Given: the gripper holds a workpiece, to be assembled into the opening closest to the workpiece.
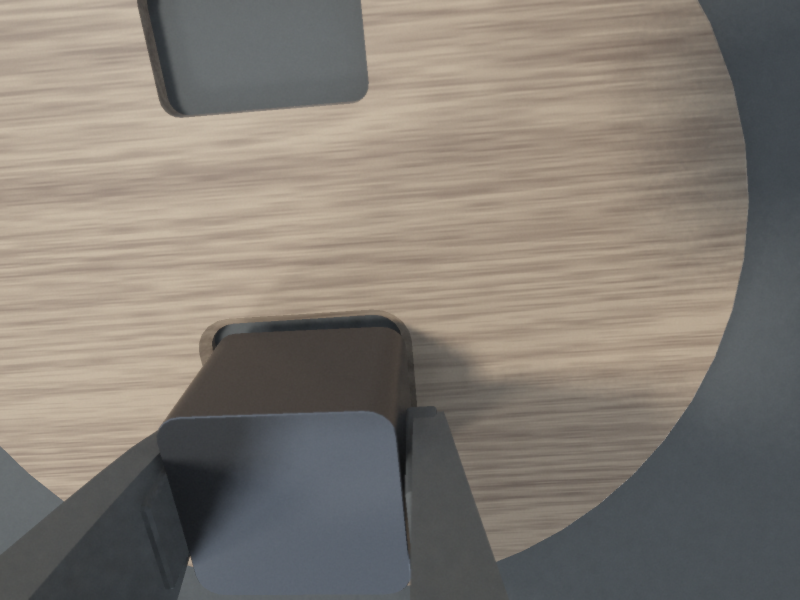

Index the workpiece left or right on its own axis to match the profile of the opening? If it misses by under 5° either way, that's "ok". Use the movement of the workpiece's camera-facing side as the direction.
ok
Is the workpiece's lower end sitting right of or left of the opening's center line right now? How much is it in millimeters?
Right, 1.4 mm
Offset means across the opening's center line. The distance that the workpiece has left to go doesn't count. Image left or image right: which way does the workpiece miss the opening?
Image right
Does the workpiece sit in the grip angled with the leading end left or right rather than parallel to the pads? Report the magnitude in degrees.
Right, 2.7°
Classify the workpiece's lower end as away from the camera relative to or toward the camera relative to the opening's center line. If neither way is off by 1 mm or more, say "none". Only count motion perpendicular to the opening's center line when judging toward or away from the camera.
Toward
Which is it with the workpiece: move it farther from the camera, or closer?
Move it farther from the camera, 1.8 mm.
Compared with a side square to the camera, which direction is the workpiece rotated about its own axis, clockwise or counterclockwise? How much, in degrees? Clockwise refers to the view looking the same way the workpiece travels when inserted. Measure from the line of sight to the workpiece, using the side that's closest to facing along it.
Counterclockwise, 22.2°
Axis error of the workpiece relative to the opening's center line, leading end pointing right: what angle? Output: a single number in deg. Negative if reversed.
2.1
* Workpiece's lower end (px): x=320, y=411
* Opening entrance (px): x=314, y=406
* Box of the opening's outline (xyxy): [203, 317, 413, 484]
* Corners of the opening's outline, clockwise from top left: x=203, y=329, x=399, y=317, x=413, y=476, x=240, y=484
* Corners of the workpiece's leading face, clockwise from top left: x=213, y=334, x=404, y=325, x=417, y=482, x=247, y=485
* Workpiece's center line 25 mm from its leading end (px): x=291, y=502
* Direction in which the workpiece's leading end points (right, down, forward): [0.06, -0.39, 0.92]
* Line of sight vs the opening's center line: 35.4°
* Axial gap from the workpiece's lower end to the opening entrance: 3.5 mm
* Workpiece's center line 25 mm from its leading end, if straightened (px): x=297, y=502
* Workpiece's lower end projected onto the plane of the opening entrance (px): x=322, y=401
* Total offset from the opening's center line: 2.3 mm
